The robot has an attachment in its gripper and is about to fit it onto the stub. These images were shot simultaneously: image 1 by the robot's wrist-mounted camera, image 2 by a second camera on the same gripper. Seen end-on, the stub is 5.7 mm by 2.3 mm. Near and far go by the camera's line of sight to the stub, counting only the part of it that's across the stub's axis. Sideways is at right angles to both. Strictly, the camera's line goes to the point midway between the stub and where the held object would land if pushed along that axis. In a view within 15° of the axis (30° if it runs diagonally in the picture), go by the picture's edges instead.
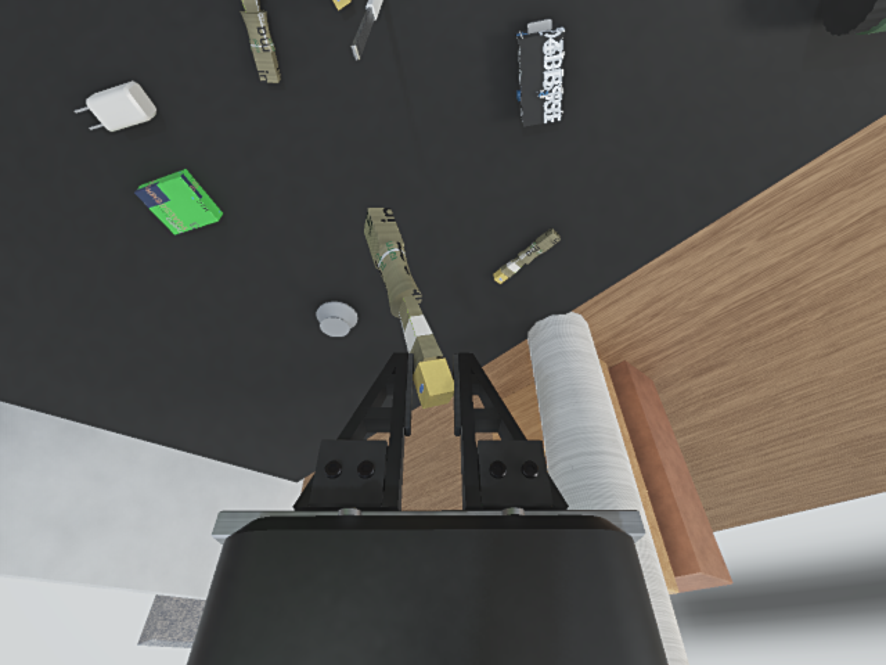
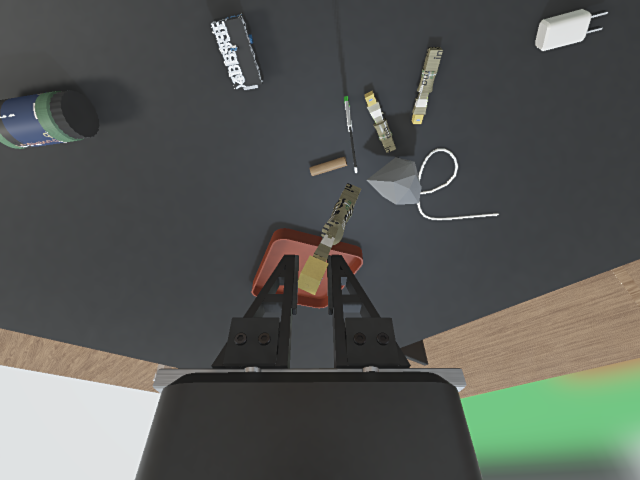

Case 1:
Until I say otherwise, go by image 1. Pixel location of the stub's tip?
(355, 53)

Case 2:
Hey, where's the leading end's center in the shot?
(376, 219)

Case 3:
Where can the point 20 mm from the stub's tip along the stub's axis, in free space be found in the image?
(348, 69)

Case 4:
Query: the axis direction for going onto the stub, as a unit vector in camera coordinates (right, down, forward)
[-0.01, -0.74, 0.67]

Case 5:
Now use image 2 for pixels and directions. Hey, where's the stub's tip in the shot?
(356, 170)

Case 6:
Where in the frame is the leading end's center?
(351, 193)

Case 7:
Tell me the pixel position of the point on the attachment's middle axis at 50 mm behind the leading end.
(327, 244)

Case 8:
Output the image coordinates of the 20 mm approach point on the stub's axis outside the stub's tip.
(358, 185)

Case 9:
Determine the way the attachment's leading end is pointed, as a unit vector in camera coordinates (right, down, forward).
[0.30, -0.57, 0.76]

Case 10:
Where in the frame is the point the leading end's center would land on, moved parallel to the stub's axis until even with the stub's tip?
(344, 130)

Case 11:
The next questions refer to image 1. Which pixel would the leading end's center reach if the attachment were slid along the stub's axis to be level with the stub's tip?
(390, 135)

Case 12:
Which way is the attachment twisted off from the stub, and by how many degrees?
Clockwise, 27°

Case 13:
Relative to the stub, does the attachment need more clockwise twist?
No.

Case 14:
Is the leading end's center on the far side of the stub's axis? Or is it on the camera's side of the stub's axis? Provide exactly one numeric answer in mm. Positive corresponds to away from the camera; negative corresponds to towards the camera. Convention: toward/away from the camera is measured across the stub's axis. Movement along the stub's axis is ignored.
+29.4

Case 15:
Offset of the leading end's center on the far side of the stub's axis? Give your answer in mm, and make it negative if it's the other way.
+29.4

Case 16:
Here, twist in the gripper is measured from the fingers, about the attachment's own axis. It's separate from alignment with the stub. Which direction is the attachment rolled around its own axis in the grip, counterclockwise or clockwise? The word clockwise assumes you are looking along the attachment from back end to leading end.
clockwise

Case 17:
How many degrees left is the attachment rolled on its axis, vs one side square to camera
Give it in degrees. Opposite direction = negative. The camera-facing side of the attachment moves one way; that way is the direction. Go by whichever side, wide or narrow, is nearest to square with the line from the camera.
-22

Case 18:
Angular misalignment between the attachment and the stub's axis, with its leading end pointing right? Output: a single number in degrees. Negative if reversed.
-21

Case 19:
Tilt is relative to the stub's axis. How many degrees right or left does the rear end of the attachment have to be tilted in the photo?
21° left.

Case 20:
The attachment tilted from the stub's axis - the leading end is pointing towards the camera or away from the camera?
towards

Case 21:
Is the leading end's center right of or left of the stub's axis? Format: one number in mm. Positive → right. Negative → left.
+24.2

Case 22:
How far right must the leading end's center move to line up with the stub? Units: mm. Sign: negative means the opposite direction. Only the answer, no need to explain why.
-24.2

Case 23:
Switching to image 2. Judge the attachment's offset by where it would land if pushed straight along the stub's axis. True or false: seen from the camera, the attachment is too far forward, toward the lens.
True

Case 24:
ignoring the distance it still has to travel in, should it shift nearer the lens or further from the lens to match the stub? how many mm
further from the lens, 37.7 mm

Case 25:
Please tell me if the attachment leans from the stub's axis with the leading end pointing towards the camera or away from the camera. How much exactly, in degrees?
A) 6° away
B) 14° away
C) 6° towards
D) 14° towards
B

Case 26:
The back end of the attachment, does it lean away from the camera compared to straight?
No
